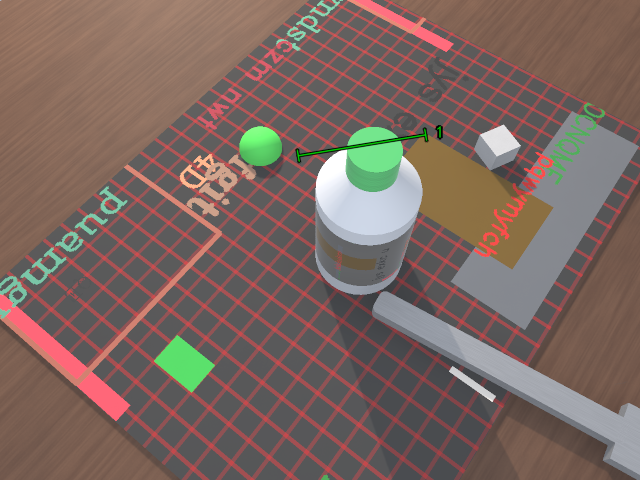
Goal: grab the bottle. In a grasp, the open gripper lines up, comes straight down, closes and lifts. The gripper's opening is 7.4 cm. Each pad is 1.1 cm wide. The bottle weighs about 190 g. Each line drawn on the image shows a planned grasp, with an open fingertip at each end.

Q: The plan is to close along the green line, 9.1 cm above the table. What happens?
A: It slips out as the fingers close.
